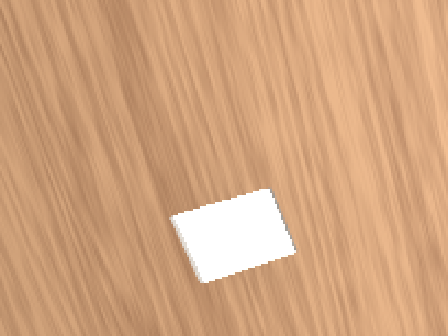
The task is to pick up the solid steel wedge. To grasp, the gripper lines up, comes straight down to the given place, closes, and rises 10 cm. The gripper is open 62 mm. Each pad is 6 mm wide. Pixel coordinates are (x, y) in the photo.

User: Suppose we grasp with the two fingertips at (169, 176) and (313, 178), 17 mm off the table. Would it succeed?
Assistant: No
